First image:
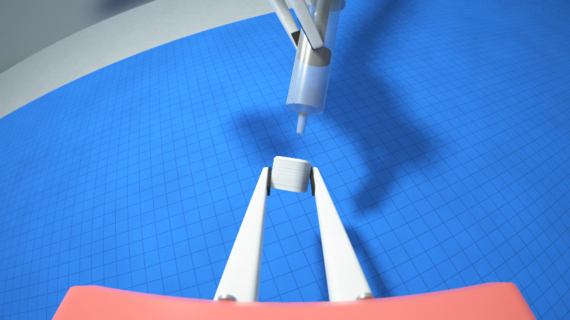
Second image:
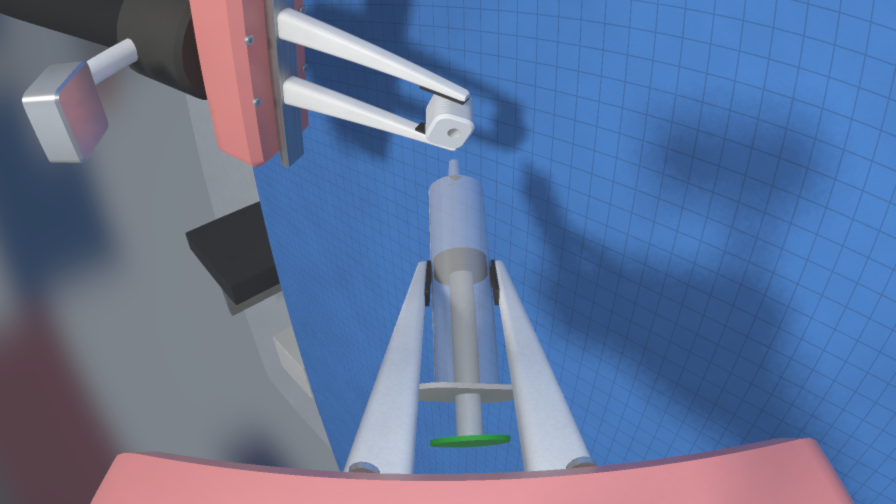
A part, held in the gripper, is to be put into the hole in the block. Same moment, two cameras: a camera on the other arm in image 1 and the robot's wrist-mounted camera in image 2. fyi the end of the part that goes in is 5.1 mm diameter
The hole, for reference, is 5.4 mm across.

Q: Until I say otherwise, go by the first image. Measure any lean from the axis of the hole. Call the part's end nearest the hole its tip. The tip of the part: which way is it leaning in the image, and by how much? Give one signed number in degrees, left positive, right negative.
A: 2°
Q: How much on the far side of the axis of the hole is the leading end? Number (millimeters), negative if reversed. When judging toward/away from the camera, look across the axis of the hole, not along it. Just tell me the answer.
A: +0.1
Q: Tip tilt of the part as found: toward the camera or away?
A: As found, the tip is tilted 2° toward the camera.
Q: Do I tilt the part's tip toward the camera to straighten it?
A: No.
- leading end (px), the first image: [300, 133]
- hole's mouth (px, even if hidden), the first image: [292, 158]
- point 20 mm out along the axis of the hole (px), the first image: [298, 120]
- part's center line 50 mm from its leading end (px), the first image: [316, 46]
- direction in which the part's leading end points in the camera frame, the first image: [-0.19, 0.98, -0.06]
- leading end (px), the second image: [454, 162]
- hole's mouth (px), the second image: [454, 133]
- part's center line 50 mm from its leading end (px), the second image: [461, 282]
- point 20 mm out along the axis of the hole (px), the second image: [454, 172]
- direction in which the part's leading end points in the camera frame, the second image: [-0.04, -0.89, 0.46]
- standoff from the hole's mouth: 13.6 mm
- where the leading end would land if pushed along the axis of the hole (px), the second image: [453, 136]
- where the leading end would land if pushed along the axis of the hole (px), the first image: [296, 159]
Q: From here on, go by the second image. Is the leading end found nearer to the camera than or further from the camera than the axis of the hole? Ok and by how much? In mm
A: further, 2.1 mm
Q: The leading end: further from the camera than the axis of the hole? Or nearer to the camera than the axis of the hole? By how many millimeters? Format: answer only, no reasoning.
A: further, 2.1 mm
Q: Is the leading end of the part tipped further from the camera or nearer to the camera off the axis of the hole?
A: nearer
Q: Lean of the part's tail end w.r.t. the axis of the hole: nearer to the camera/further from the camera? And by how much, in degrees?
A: further, 2°
